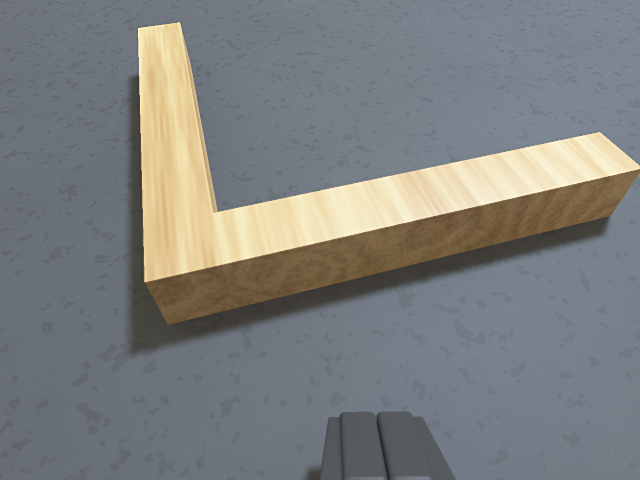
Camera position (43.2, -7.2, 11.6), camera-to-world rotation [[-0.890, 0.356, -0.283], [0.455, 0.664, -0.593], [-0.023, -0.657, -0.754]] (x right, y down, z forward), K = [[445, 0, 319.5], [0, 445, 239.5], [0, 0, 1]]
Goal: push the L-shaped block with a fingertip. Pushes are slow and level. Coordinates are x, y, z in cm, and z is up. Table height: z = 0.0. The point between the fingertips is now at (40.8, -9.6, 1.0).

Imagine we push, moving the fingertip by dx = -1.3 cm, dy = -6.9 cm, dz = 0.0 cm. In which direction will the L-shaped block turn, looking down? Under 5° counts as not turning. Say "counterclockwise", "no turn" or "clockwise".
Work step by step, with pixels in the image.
The push goes from (375, 438) to (296, 222).
In the image, it goes mostly up.
The center of mass is at (279, 168).
The push's line passes through the center of mass.
Pushing up, through the center of mass, slides it with almost no turn.
Answer: no turn
